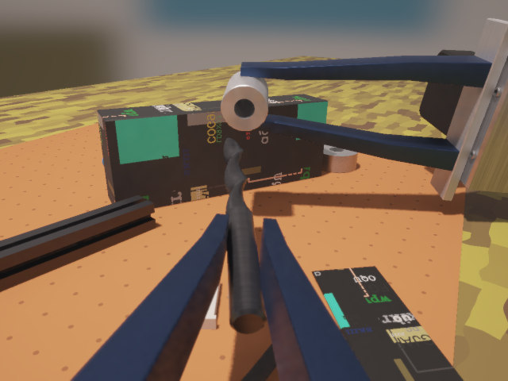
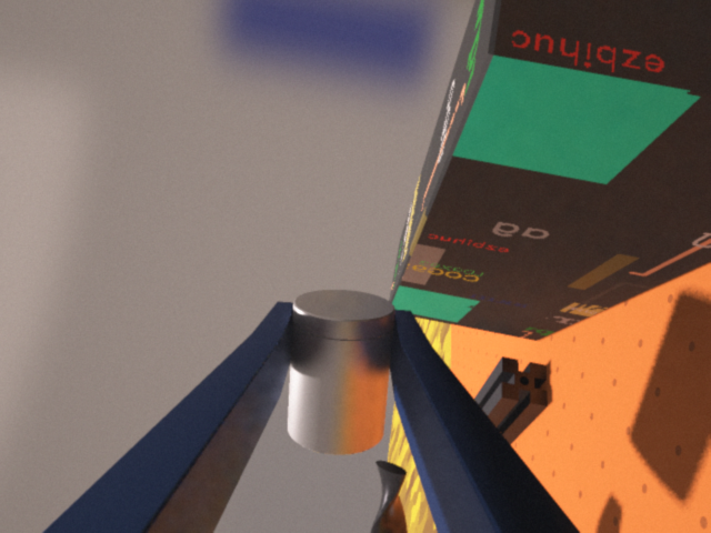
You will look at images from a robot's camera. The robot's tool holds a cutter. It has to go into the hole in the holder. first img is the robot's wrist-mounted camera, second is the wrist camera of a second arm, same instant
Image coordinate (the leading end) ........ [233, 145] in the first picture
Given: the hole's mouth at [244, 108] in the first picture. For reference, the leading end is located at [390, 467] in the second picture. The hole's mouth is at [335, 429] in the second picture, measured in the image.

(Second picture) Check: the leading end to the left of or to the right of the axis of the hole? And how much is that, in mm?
Right, 14.3 mm

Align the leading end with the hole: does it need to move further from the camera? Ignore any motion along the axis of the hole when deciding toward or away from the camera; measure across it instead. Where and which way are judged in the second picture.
No

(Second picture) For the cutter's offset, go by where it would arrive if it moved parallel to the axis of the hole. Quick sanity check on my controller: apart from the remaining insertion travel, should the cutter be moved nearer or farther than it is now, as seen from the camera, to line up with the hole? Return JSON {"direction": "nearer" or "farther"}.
{"direction": "nearer"}

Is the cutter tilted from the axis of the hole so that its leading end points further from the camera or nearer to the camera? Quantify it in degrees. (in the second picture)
Further, 7°

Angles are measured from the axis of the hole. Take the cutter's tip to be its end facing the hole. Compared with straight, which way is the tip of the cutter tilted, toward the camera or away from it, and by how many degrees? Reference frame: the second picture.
Away from the camera, 7°

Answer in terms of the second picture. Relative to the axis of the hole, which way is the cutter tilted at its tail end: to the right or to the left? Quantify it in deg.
Right, 3°

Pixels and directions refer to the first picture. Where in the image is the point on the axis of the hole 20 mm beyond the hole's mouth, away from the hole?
[241, 123]

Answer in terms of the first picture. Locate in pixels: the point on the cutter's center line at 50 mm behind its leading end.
[238, 204]

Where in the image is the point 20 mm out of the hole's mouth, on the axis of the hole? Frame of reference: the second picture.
[330, 501]

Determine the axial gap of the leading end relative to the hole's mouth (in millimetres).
11.7 mm

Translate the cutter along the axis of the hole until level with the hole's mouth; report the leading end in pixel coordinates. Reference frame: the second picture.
[395, 425]

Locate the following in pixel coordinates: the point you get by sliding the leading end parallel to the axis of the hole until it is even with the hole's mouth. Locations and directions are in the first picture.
[235, 136]
